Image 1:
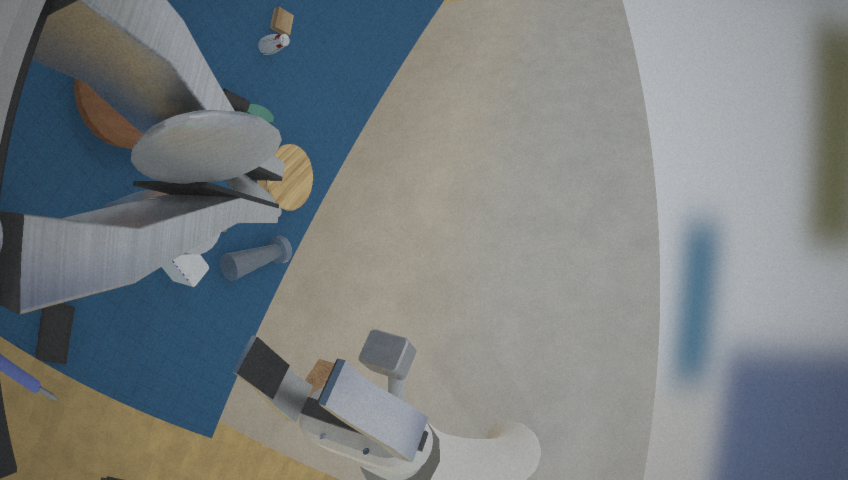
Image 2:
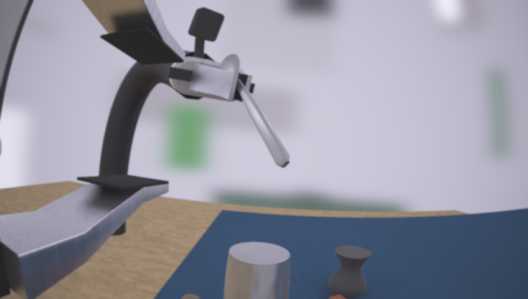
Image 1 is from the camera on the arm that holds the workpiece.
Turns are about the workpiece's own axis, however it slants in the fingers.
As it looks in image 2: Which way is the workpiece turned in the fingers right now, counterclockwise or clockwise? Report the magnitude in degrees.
clockwise, 20 deg
